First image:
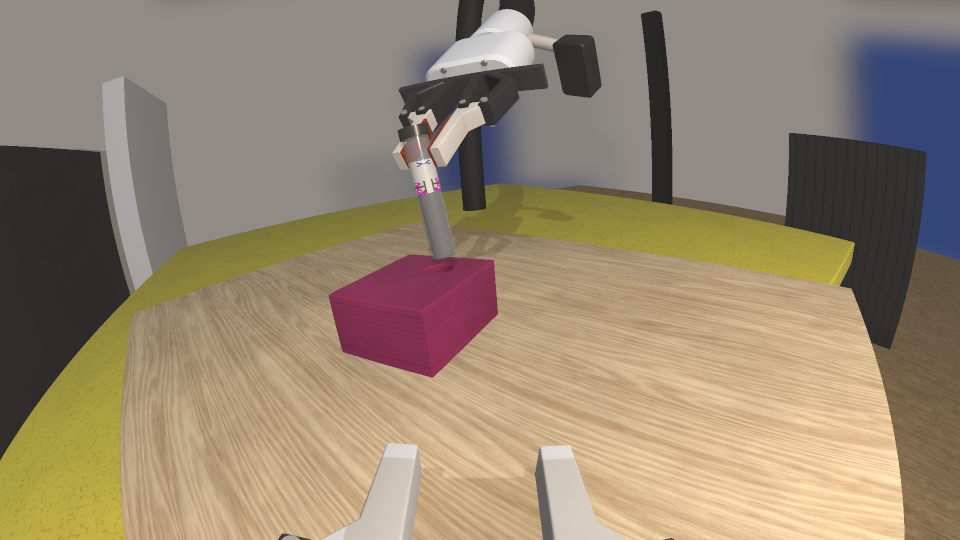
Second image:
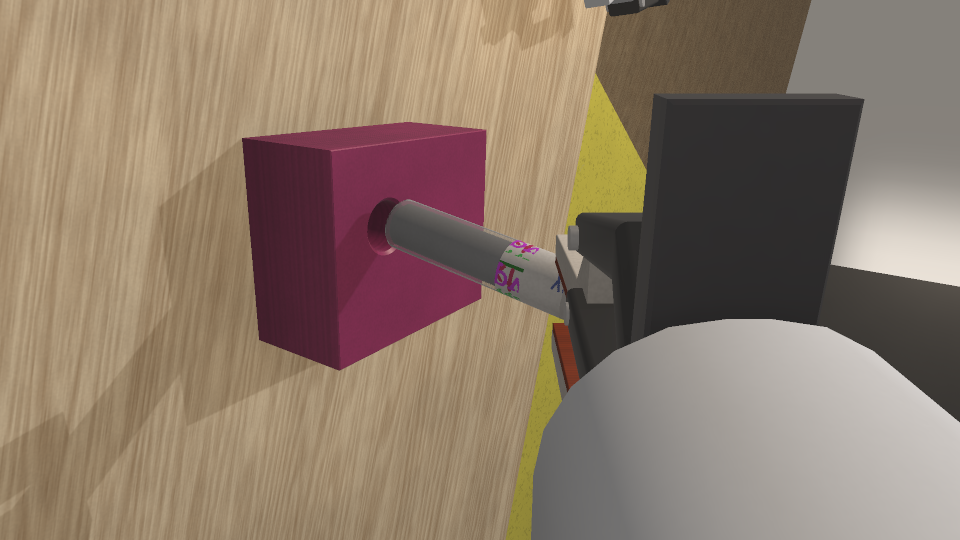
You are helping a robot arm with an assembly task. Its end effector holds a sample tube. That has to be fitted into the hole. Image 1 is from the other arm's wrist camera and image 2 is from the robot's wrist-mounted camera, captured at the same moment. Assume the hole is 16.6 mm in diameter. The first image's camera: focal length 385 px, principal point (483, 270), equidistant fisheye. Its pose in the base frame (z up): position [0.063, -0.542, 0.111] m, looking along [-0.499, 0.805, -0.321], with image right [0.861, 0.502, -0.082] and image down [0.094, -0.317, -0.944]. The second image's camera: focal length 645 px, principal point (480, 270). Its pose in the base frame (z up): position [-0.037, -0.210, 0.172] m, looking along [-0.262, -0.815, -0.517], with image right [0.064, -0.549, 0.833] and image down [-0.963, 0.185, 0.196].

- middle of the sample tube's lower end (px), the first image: (444, 255)
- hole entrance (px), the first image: (439, 268)
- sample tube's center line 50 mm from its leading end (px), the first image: (424, 176)
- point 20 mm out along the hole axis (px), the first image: (436, 237)
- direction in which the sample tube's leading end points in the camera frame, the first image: [0.22, 0.94, 0.25]
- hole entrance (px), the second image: (387, 226)
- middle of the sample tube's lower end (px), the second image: (400, 222)
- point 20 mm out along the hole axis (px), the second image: (437, 237)
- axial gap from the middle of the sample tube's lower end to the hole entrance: 7.4 mm
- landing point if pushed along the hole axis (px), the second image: (382, 219)
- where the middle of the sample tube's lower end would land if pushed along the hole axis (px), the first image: (445, 267)

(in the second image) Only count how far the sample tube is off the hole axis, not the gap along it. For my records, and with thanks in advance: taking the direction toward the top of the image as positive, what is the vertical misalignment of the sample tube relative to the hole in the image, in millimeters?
+1.9 mm

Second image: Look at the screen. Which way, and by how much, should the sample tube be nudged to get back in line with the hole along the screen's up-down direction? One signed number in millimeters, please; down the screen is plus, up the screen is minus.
+1.9 mm

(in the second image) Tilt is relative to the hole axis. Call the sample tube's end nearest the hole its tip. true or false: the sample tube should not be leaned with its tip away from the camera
false

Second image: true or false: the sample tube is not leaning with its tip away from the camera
true

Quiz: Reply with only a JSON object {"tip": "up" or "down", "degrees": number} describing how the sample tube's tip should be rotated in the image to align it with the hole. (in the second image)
{"tip": "down", "degrees": 8}

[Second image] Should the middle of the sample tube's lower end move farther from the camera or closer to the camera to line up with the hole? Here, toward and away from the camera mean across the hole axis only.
farther

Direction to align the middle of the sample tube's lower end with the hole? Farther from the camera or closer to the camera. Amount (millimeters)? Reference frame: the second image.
farther, 3.2 mm

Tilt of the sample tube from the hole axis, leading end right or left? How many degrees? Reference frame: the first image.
right, 8°
